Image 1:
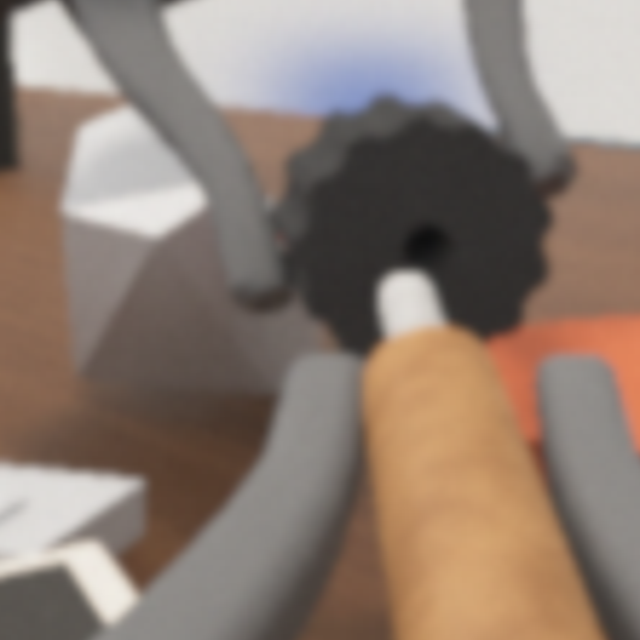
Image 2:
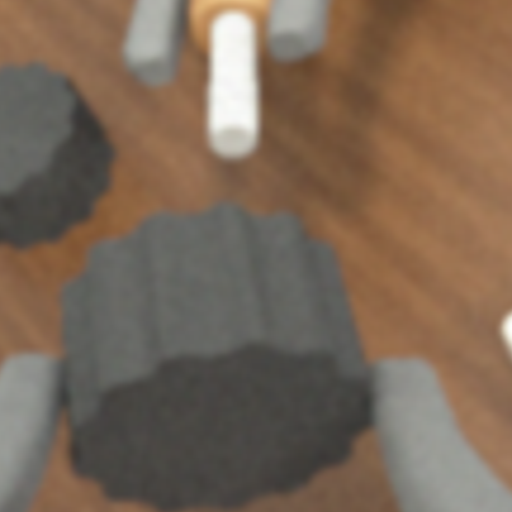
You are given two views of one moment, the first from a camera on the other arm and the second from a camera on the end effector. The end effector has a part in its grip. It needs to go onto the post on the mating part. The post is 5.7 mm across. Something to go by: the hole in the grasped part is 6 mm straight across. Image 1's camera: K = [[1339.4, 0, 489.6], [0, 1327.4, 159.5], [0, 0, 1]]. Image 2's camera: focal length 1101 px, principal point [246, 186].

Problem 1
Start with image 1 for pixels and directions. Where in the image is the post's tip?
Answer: [406, 298]
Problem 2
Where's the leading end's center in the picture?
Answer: [427, 247]
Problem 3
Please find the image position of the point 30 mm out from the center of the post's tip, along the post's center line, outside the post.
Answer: [384, 212]
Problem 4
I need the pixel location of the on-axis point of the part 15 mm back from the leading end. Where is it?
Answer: [399, 218]
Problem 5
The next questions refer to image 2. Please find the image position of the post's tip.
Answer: [233, 140]
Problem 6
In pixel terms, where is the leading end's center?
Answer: [202, 299]
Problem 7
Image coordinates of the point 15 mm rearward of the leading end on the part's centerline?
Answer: [221, 412]
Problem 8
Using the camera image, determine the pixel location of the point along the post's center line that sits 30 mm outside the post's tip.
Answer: [233, 334]
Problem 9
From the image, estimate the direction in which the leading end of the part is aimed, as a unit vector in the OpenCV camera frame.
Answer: [-0.16, -0.72, 0.67]
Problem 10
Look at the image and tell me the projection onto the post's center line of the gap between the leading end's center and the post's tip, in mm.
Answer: 22.4 mm
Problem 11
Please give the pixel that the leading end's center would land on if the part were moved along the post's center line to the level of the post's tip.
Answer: [205, 161]
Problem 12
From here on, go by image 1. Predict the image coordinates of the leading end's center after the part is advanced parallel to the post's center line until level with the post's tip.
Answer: [451, 316]
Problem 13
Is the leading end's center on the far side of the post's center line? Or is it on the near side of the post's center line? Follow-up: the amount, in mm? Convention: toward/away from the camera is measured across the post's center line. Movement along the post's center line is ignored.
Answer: Far side, 3.4 mm
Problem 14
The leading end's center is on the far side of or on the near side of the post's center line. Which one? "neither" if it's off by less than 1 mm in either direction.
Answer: Far side
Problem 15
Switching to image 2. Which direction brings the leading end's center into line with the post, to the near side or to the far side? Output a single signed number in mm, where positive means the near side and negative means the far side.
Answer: 3.8
